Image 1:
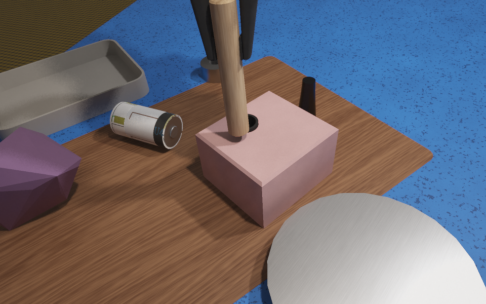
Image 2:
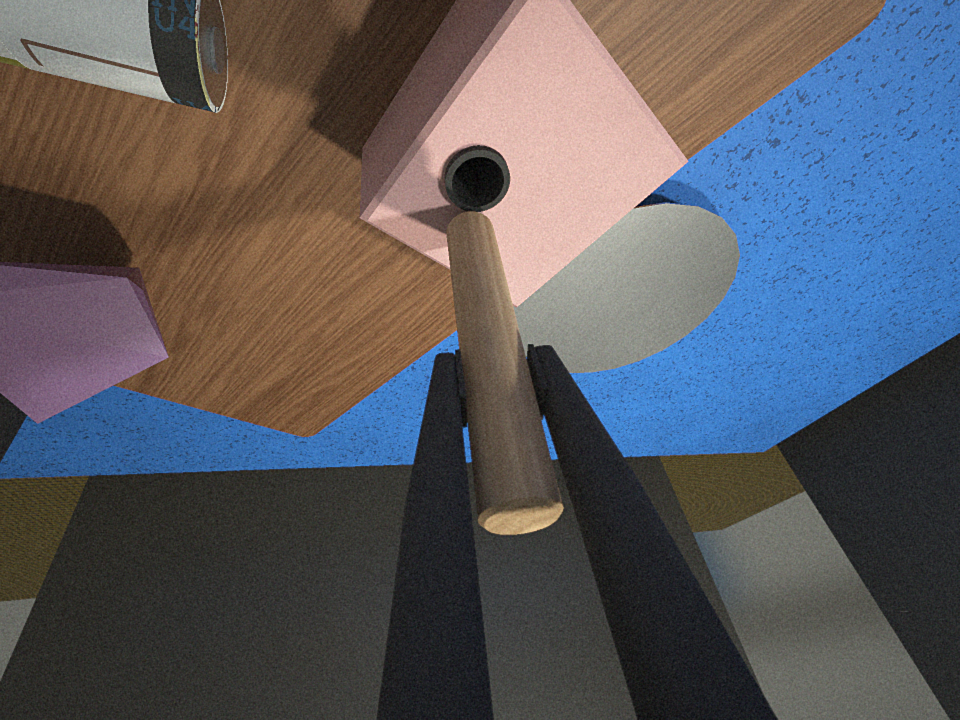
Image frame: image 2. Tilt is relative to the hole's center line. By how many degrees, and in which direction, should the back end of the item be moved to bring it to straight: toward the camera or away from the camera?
4°, away from the camera

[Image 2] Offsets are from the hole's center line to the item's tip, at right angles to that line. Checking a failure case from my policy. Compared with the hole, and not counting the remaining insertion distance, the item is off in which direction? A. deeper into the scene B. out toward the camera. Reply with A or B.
A

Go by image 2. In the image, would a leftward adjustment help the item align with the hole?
No
